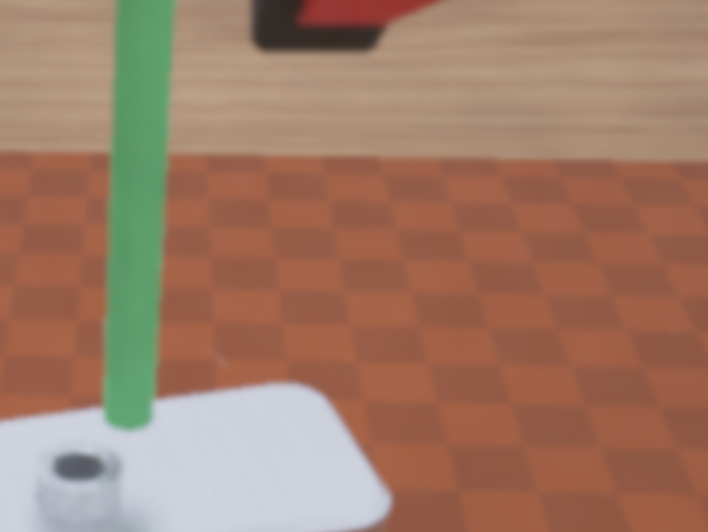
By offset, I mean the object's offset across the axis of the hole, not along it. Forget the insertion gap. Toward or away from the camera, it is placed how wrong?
Too far away from the camera
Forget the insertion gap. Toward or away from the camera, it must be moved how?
Toward the camera
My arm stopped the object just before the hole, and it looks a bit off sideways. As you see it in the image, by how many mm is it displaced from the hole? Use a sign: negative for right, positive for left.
-7.1 mm
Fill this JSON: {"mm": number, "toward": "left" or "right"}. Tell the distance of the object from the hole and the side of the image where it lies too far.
{"mm": 7.1, "toward": "right"}
